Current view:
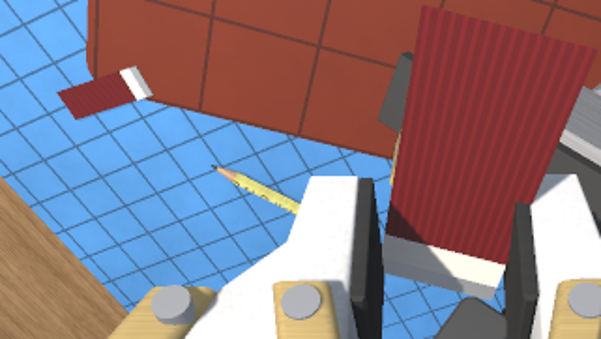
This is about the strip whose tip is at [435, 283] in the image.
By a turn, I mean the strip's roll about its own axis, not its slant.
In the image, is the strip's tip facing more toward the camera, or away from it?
away
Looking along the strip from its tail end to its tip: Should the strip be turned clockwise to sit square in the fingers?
no
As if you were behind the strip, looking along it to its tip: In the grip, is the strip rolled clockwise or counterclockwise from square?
clockwise
